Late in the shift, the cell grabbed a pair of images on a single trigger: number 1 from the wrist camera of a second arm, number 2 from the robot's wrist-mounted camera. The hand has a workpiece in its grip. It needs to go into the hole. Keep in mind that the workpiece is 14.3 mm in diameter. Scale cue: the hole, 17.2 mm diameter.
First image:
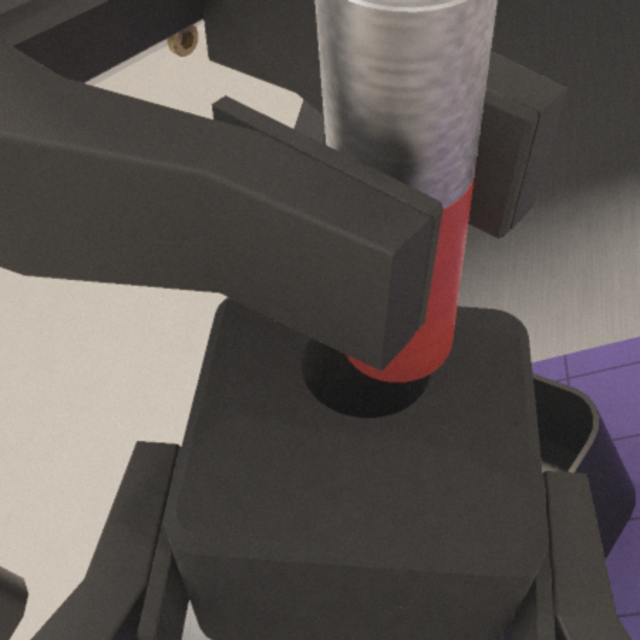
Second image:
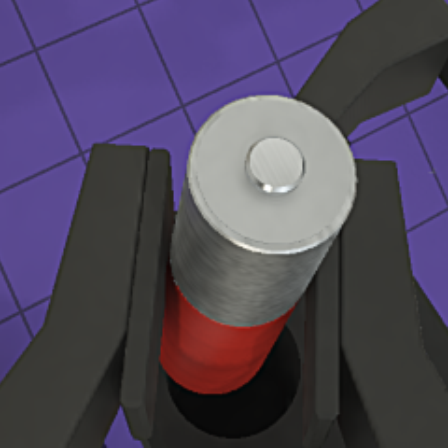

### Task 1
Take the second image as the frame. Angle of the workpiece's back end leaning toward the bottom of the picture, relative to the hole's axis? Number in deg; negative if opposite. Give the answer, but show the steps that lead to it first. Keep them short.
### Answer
Tip at (211, 334)
50 mm back along its center line: (273, 168)
If it were straight, that would be at (210, 164)
The difference has a component of 2.1 px toward the bottom of the picture
At about 11.13 px/mm, that's 2.1 / 11.13 = 0.2 mm
Its back end leans asin(0.2 / 50) = 0° that way
=> 0

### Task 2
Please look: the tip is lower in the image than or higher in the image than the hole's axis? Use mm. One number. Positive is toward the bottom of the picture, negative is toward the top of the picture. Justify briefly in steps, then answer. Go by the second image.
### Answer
Tip at (211, 334), hole at (233, 366)
Gap along the axis ≈ 4.7 mm
Pushed straight in, it lands at (211, 344)
Its miss has a component of 20.9 px toward the top of the picture
Scale that way ≈ 8.08 px/mm
Offset = 20.9 / 8.08 = 2.6 mm
=> -2.6

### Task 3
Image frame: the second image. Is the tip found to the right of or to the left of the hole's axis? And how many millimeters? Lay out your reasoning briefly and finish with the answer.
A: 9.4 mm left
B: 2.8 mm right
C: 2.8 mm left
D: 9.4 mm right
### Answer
Tip at (211, 334), hole at (233, 366)
Gap along the axis ≈ 4.7 mm
Pushed straight in, it lands at (211, 344)
Its miss has a component of 22.1 px to the left
Scale that way ≈ 7.87 px/mm
Offset = 22.1 / 7.87 = 2.8 mm
=> C

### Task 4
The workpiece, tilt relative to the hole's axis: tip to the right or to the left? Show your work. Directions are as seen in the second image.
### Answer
Tip at (211, 334)
50 mm back along its center line: (273, 168)
If it were straight, that would be at (210, 164)
The difference has a component of 63.1 px to the right
At about 12.07 px/mm, that's 63.1 / 12.07 = 5.2 mm
Its back end leans asin(5.2 / 50) = 6° that way, so its tip points to the left
=> Left
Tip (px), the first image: (396, 336)
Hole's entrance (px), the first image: (366, 364)
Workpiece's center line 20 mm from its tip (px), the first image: (399, 228)
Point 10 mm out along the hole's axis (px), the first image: (369, 313)
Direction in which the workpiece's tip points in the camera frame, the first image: [0.00, 0.57, 0.82]
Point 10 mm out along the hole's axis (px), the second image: (234, 344)
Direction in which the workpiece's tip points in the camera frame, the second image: [-0.14, 0.55, 0.83]
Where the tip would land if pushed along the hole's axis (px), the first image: (394, 359)
